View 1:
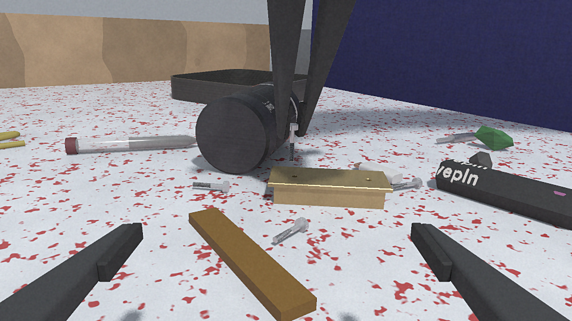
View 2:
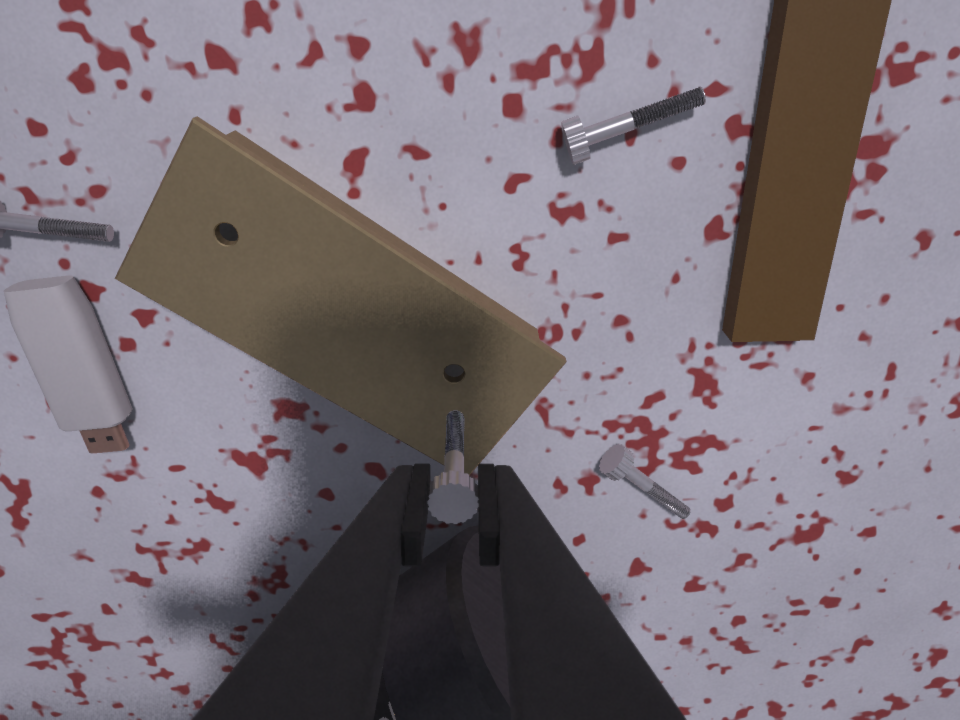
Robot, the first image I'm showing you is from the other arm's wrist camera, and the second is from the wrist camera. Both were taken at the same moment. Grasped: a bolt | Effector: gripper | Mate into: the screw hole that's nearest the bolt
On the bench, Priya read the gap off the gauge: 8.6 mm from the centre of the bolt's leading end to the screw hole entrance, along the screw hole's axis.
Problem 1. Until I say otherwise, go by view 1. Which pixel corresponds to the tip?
[291, 161]
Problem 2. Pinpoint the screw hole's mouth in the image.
[294, 176]
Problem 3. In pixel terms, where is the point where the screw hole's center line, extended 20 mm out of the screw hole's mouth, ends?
[296, 143]
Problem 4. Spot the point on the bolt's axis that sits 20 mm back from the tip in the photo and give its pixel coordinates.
[292, 128]
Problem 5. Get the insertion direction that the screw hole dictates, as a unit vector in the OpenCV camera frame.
[-0.03, 0.95, 0.32]
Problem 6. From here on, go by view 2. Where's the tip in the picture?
[455, 417]
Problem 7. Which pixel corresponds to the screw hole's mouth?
[453, 374]
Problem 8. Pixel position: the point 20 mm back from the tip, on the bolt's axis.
[453, 493]
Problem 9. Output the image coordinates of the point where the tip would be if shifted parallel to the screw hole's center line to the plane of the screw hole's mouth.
[456, 391]
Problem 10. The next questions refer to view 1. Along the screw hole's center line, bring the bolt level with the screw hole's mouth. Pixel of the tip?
[290, 174]
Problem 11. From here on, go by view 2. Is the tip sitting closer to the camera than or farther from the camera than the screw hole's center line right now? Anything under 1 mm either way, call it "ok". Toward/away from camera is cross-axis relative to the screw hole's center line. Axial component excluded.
Farther
